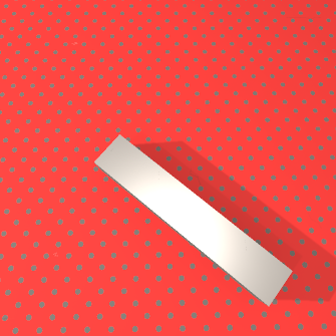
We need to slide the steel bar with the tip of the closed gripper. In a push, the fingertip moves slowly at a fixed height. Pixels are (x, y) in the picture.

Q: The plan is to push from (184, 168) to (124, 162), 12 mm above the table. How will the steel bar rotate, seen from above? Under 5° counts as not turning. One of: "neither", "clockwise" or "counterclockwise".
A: counterclockwise

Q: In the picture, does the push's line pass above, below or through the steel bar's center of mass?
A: Above it

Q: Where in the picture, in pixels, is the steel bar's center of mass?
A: (187, 215)
